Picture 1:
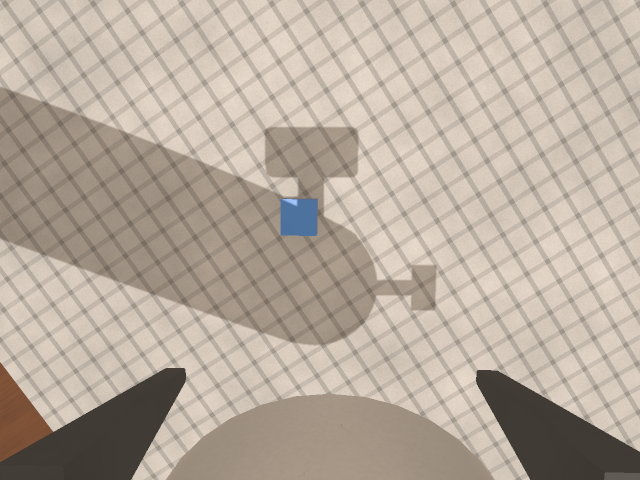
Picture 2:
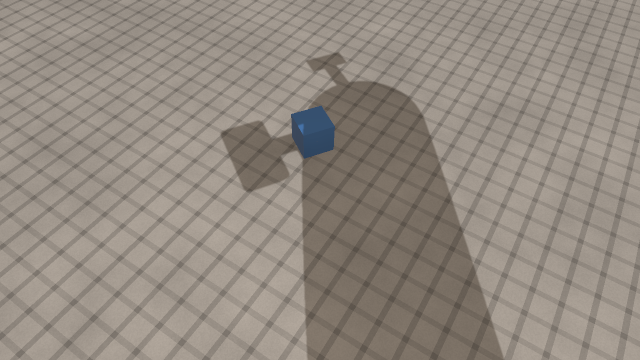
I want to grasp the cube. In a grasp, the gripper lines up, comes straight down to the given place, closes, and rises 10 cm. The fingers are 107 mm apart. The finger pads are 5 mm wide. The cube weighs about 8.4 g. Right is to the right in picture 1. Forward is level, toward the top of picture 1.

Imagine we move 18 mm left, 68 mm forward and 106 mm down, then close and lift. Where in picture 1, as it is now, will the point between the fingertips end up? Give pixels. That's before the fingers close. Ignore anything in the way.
(299, 188)

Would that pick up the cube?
No.
